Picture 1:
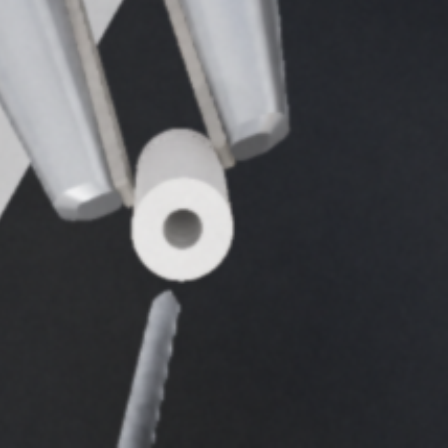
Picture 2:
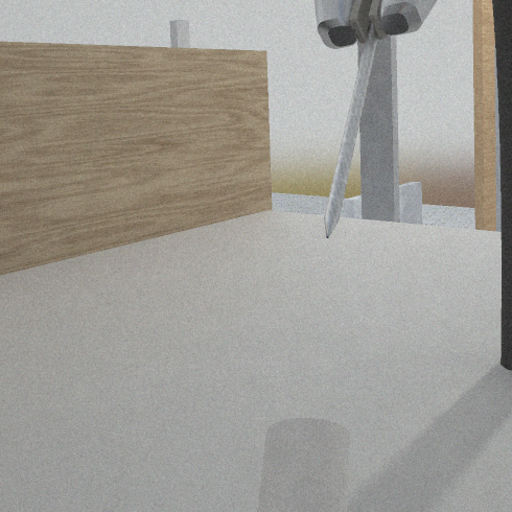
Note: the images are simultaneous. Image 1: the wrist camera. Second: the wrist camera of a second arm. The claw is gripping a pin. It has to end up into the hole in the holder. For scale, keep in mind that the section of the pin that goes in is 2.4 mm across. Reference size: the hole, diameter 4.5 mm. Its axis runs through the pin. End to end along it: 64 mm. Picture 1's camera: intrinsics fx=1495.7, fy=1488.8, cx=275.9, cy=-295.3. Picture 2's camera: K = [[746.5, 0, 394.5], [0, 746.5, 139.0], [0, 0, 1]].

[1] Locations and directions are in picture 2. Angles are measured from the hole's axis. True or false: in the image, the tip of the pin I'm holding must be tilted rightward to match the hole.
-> True

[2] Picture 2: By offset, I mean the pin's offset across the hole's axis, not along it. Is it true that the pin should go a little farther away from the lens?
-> Yes

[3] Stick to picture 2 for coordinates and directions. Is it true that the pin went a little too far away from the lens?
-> No

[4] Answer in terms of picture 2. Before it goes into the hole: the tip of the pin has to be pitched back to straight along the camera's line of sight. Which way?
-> Away from the lens

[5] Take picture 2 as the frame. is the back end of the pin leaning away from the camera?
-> yes

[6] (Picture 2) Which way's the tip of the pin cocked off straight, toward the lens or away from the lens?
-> Toward
